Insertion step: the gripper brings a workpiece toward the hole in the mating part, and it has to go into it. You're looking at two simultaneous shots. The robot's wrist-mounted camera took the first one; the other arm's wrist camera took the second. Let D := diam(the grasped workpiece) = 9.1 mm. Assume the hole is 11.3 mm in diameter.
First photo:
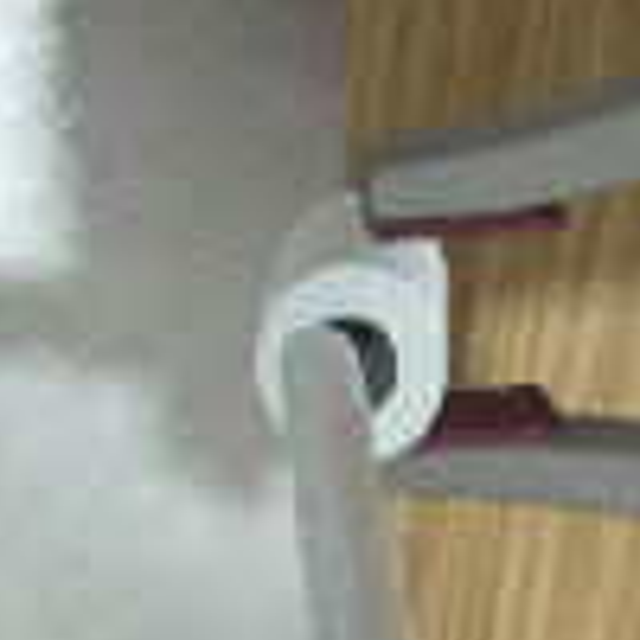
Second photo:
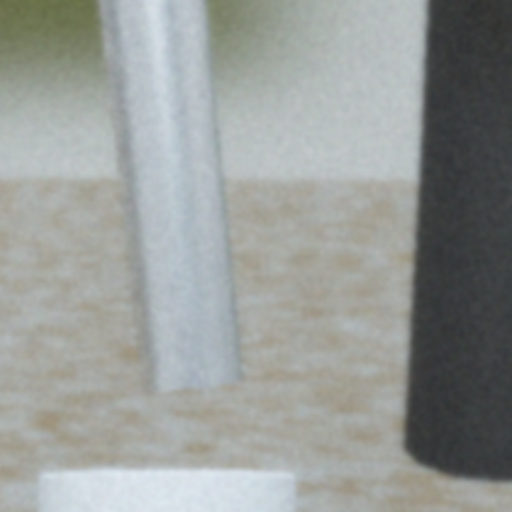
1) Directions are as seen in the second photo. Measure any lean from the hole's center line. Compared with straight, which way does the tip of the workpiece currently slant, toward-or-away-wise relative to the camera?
Away from the camera
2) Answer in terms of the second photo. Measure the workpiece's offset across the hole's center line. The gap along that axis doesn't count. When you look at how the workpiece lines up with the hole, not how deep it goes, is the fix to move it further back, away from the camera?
No
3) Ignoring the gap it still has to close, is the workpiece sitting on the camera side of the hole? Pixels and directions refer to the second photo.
No
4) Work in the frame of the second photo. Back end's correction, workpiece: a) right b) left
a
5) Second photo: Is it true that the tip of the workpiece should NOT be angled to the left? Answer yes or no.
no
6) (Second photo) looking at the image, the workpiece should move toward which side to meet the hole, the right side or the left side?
the left side
